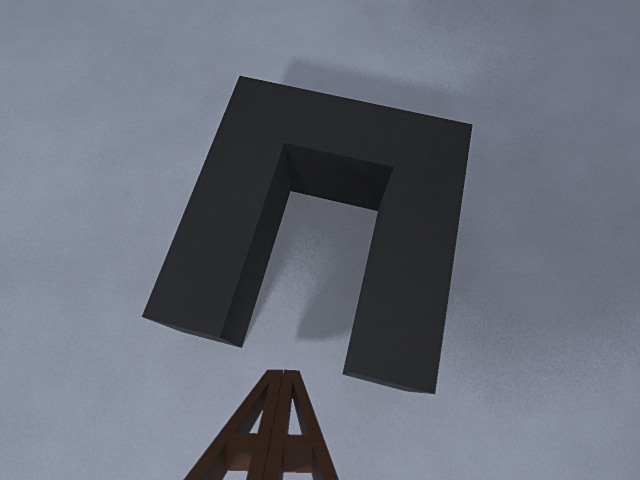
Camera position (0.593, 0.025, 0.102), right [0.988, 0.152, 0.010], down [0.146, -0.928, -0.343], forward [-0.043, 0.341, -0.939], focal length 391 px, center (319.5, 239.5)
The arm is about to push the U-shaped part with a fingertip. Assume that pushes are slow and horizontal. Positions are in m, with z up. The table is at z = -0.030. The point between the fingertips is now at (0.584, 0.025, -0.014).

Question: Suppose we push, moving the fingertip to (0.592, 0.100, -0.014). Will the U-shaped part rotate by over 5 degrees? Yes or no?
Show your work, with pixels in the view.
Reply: The push goes from (283, 377) to (346, 153).
In the view, it goes mostly up.
The center of mass is at (325, 217).
The push's line passes through the center of mass.
Pushing up, through the center of mass, slides it with almost no turn.
Answer: No
